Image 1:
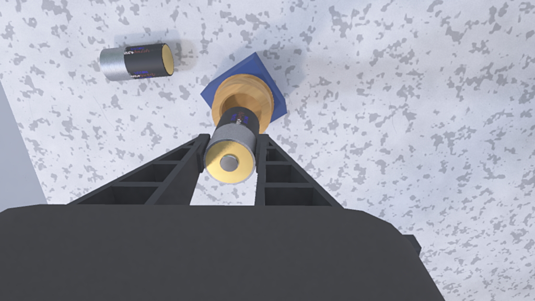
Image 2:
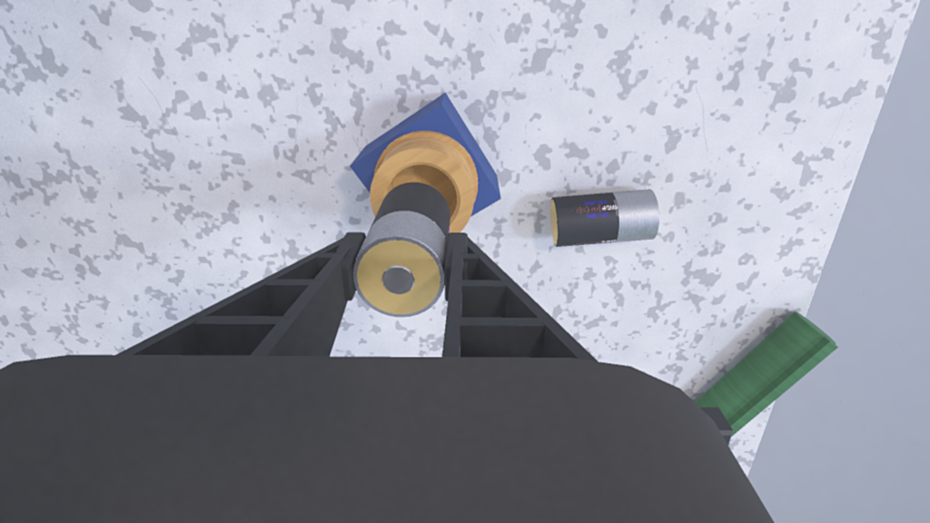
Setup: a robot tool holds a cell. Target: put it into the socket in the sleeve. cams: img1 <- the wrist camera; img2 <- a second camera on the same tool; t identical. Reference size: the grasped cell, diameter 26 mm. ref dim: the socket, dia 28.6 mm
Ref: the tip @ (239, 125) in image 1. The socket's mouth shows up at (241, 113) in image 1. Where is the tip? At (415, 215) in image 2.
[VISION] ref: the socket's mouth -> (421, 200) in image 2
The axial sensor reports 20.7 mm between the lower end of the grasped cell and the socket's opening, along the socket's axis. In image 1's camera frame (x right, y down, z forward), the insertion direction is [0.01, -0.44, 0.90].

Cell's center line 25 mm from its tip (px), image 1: (235, 141)
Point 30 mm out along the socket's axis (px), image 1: (236, 129)
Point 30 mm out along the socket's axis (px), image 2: (414, 227)
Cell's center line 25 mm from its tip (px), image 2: (408, 242)
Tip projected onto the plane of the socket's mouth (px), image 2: (420, 197)
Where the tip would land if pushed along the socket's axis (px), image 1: (242, 115)
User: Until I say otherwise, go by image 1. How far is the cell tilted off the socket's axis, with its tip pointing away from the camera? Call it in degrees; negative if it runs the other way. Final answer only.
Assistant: 0
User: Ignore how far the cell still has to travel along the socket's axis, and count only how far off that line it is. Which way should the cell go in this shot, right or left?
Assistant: It should go left.
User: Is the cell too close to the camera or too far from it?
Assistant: Too far
